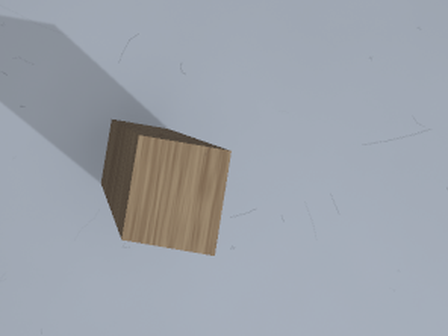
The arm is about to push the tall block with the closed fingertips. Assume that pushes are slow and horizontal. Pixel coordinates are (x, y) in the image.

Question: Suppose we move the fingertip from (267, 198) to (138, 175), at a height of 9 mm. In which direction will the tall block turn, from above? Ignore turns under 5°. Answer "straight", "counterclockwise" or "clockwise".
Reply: clockwise
